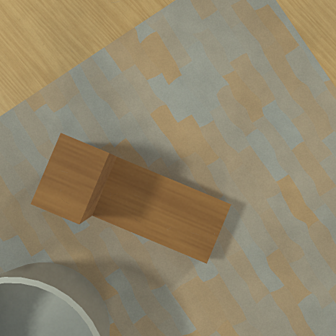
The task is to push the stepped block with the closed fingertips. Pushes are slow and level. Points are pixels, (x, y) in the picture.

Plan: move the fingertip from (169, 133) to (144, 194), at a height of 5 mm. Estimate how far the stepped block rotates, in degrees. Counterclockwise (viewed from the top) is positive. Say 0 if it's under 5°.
-26
